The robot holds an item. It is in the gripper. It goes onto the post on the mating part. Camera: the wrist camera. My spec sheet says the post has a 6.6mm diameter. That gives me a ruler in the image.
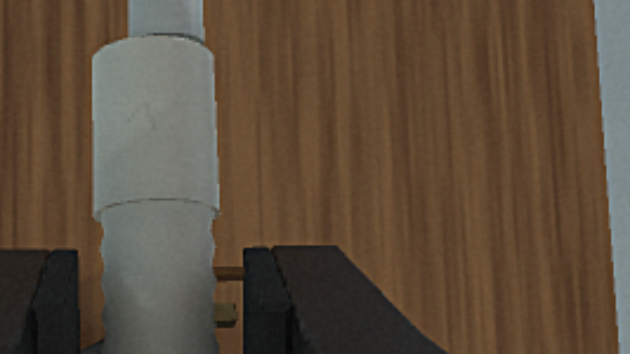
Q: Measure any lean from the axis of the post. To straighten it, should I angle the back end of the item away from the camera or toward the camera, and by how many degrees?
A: Away from the camera, 5 degrees
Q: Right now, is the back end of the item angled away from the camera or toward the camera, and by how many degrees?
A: Toward the camera, 5 degrees
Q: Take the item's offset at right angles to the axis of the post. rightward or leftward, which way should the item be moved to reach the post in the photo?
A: rightward
